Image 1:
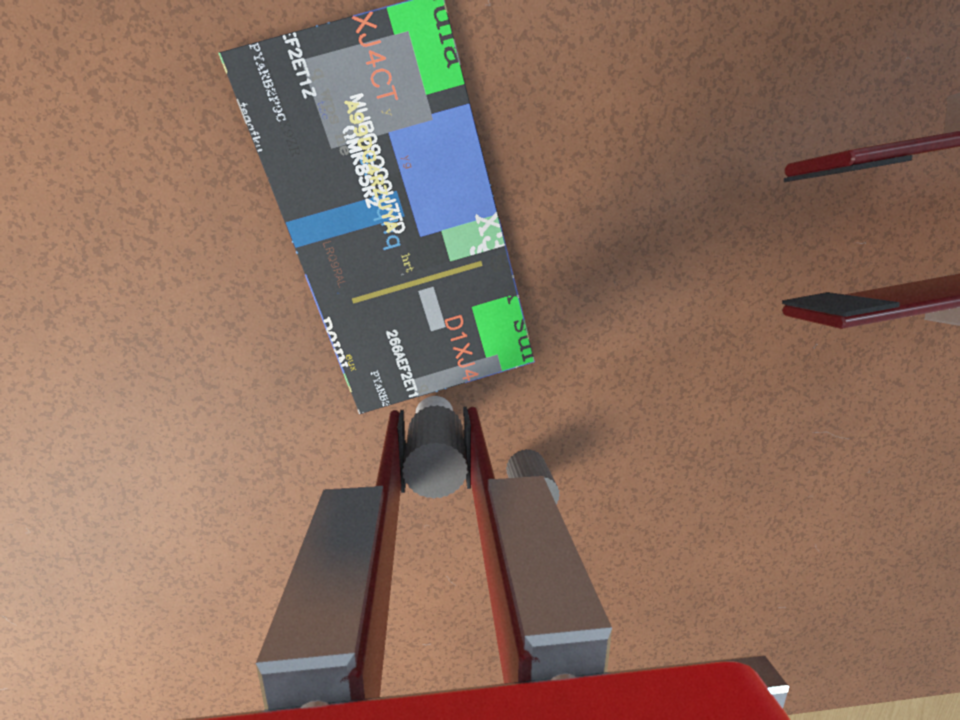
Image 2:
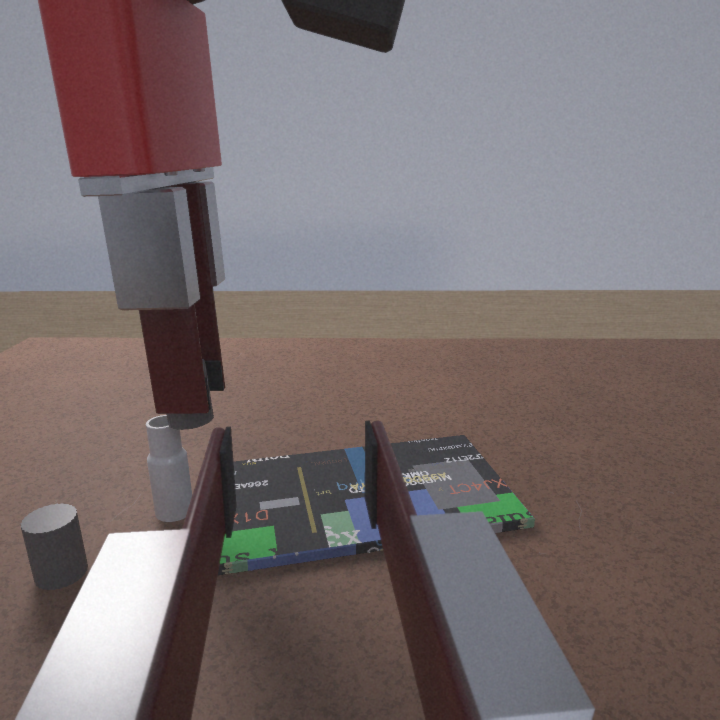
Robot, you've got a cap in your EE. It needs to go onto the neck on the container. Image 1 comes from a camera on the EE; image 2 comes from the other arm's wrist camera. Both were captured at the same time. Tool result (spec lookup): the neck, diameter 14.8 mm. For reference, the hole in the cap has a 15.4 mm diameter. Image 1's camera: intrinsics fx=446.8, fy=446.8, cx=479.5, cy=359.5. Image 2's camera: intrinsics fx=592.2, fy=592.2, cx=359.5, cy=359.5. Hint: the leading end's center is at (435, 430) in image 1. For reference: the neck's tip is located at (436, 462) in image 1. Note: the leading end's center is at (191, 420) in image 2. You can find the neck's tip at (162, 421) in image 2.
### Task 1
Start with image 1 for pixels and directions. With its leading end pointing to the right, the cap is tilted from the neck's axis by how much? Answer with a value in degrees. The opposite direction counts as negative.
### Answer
+1
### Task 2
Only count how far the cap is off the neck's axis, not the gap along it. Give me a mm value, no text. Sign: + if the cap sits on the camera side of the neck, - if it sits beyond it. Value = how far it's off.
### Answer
14.1
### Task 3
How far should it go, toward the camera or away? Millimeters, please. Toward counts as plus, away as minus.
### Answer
-14.1 mm
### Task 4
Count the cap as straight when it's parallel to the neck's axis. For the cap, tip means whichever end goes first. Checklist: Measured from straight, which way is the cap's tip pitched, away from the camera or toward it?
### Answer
The tip is pitched 4° toward the camera.
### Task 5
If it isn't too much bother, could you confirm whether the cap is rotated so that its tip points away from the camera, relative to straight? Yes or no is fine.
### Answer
No
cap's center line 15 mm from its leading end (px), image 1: (435, 450)
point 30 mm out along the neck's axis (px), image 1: (437, 507)
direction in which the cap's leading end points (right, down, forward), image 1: [-0.09, -0.33, 0.94]
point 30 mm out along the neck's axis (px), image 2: (153, 361)
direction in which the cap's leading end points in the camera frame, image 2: [0.07, 0.95, 0.31]
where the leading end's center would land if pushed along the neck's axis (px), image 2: (191, 422)
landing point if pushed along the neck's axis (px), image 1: (435, 429)
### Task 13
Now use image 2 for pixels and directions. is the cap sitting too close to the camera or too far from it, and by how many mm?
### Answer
too close to the camera, 5.5 mm
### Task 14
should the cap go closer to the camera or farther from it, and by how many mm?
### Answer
farther from the camera, 5.5 mm
